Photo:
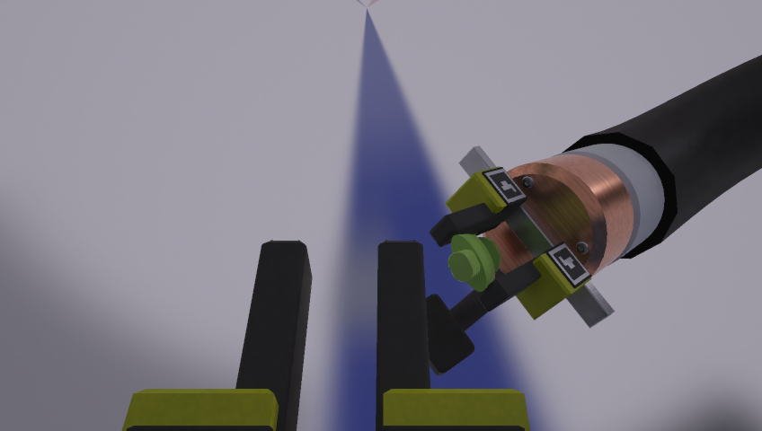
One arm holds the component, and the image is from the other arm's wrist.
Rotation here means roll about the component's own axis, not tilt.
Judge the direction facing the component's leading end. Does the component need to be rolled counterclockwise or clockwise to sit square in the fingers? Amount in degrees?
Counterclockwise, 11 deg
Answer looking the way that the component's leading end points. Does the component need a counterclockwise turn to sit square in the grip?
No
